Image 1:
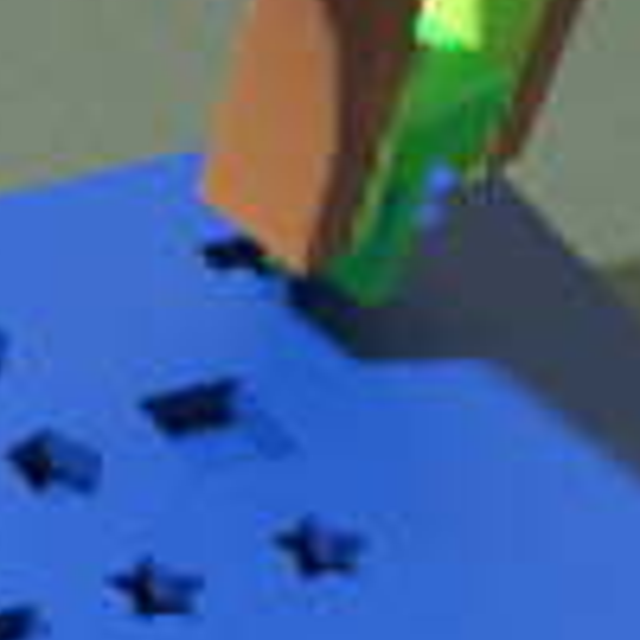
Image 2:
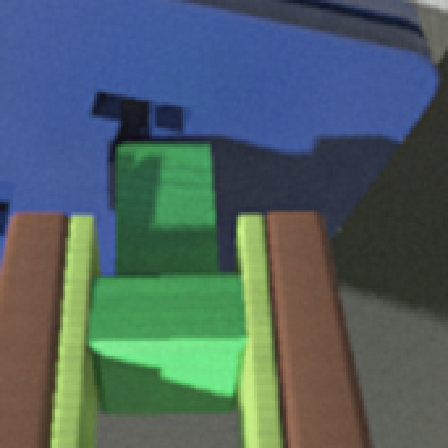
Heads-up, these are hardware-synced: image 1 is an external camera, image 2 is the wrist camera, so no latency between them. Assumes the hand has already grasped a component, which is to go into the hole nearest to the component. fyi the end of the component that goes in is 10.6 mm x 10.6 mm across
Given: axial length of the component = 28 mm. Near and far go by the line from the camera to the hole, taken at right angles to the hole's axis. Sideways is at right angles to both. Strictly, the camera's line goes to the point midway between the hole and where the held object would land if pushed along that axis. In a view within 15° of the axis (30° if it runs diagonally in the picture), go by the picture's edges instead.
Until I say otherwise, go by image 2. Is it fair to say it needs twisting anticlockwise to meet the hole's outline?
No
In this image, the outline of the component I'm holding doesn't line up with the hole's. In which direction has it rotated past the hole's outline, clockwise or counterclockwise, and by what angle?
Counterclockwise, 16°.
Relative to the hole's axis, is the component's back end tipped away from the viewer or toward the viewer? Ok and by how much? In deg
0 degrees
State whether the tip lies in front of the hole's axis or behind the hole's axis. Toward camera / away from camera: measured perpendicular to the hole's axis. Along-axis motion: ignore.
Behind
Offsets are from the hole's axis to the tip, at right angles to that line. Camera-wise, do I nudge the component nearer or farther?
nearer
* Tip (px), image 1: (340, 271)
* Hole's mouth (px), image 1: (273, 271)
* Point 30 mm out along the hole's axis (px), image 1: (340, 38)
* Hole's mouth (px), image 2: (134, 133)
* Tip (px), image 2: (163, 175)
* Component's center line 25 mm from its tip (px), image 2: (168, 360)
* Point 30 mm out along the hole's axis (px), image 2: (131, 362)
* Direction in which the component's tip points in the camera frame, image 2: [-0.02, -0.78, 0.62]
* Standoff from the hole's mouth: 2 mm
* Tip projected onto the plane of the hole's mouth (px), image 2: (163, 162)
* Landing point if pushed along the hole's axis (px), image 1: (335, 287)
